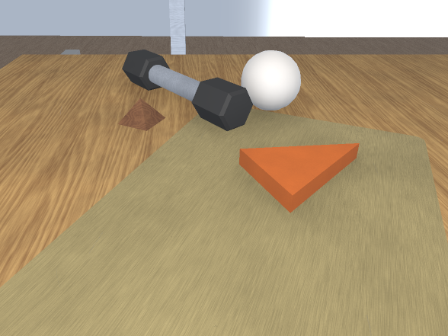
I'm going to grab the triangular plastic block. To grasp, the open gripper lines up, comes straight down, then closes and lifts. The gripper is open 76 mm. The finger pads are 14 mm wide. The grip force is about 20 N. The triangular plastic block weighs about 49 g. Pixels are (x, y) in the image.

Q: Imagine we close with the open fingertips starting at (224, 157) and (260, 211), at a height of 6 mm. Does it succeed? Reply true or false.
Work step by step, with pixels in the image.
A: Way in: clear.
Between the pads: nothing. They close 5 mm to the side of it.
Answer: false
